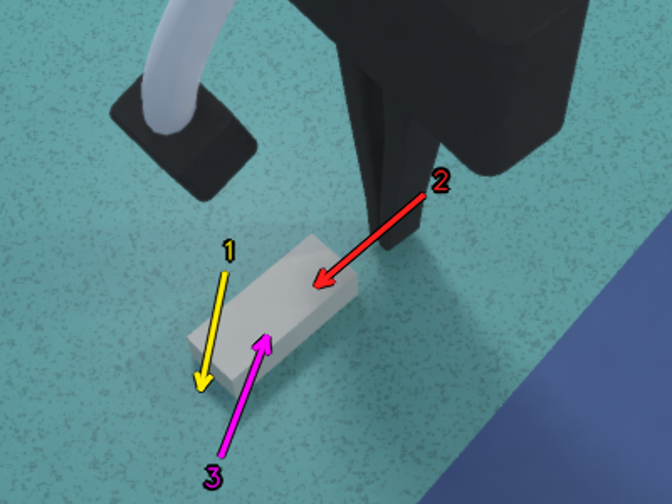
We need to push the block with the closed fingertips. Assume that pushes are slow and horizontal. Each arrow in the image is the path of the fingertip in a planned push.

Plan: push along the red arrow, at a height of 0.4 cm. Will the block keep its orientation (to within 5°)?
Yes
